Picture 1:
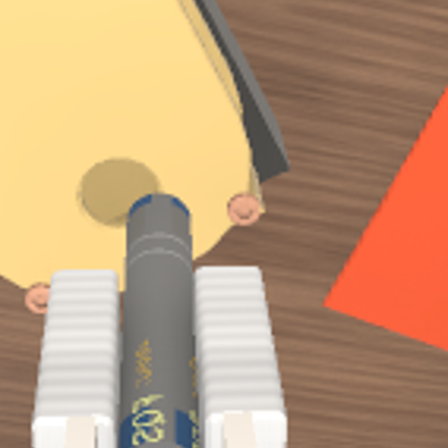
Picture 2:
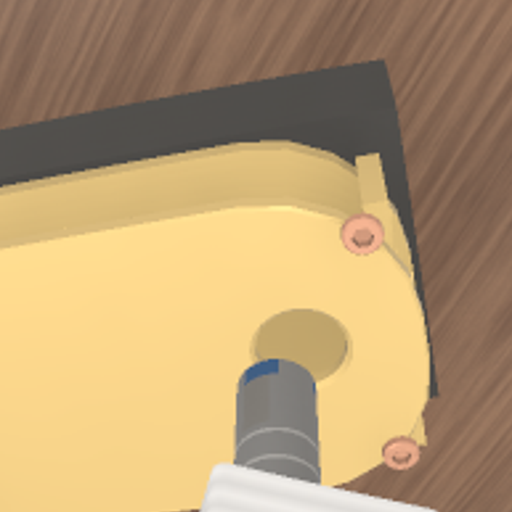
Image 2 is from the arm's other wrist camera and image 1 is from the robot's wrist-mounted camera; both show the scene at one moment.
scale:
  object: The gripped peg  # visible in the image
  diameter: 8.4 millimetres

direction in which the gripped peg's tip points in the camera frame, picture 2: [-0.07, -0.53, 0.84]
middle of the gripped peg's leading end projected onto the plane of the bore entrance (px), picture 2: (275, 308)
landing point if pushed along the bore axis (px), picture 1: (156, 167)
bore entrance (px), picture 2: (301, 351)
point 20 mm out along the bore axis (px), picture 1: (119, 268)
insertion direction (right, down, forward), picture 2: [-0.07, -0.51, 0.86]
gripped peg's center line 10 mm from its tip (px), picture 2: (276, 454)
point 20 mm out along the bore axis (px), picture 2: (306, 461)
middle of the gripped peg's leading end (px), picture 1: (159, 220)
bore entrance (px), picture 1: (119, 196)
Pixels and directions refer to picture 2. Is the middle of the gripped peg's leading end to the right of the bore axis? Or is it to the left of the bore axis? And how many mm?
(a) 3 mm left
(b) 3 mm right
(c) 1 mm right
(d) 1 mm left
a
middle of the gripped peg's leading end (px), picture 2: (276, 390)
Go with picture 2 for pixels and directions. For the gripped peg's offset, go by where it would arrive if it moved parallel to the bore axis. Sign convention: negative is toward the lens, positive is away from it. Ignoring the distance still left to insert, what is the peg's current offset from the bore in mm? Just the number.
-6
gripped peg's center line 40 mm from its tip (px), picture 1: (158, 406)
